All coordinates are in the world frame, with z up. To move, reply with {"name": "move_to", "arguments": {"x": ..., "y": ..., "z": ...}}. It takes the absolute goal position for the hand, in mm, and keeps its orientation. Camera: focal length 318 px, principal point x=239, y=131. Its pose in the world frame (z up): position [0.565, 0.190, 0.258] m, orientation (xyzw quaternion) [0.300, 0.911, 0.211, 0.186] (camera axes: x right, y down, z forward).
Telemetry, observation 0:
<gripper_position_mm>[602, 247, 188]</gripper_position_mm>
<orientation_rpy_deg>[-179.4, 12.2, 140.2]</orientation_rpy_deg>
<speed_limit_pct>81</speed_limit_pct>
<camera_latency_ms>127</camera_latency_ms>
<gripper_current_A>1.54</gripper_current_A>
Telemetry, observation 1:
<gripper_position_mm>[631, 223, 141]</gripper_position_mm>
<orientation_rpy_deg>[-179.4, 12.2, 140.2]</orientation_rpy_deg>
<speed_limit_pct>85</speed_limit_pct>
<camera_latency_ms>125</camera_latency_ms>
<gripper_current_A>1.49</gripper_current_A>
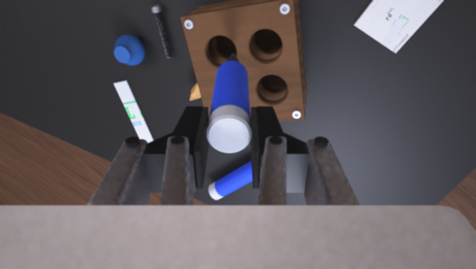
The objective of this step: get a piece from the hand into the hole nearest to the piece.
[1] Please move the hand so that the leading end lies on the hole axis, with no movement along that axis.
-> {"name": "move_to", "arguments": {"x": 639, "y": 217, "z": 141}}

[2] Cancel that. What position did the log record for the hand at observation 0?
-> [602, 247, 188]

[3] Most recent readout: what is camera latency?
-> 125 ms
